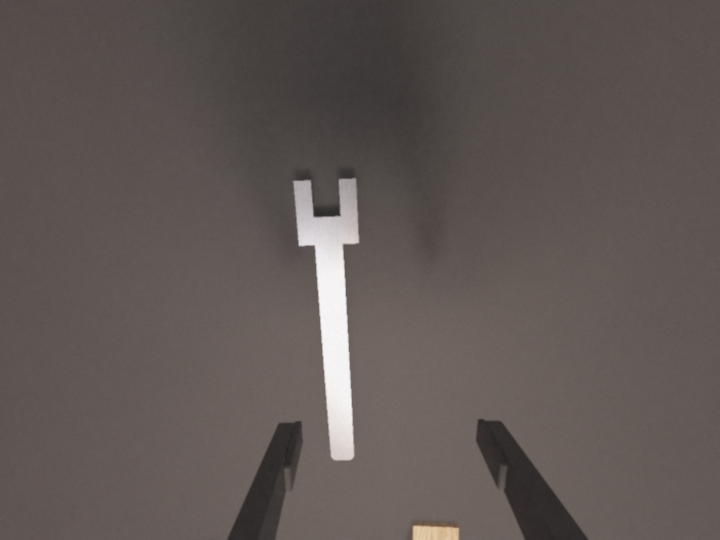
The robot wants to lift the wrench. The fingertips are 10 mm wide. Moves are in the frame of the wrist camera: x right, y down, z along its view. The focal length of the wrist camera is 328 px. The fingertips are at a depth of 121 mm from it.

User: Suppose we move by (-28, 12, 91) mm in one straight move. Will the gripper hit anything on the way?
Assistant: Yes.
